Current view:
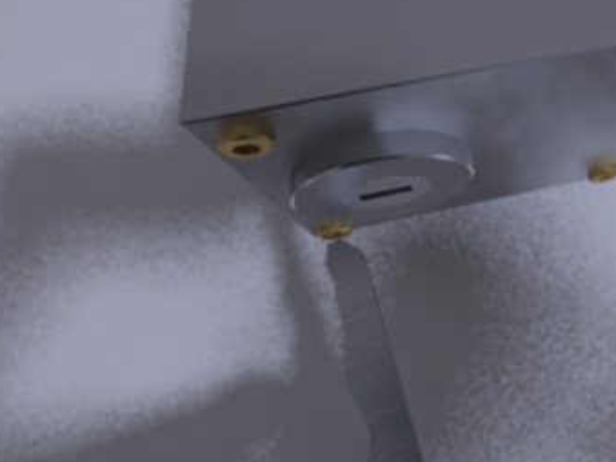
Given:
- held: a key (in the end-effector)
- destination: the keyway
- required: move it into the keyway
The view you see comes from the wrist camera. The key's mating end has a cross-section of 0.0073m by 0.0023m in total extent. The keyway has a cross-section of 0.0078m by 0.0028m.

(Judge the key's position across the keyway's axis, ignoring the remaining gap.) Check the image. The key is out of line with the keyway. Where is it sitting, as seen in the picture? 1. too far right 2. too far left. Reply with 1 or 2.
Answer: 2
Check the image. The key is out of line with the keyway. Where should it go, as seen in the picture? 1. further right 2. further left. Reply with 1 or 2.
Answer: 1
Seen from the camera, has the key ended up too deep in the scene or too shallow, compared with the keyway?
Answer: Too deep
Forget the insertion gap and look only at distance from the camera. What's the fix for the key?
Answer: Move it toward the camera.
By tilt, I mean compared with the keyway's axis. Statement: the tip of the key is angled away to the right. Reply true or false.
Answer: false
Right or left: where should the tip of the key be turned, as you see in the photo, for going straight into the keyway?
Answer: right
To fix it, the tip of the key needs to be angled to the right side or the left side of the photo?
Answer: It needs to be angled to the right side.
